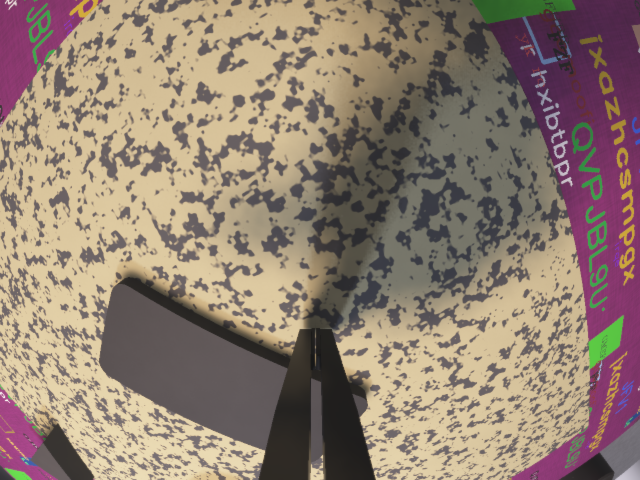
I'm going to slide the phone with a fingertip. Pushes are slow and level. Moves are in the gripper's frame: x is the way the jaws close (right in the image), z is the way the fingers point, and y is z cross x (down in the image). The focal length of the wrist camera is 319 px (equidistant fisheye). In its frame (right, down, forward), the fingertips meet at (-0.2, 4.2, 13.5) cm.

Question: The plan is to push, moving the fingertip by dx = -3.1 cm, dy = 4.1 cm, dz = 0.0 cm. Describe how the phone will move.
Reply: It slides, and turns clockwise by about 20° (seen from above).
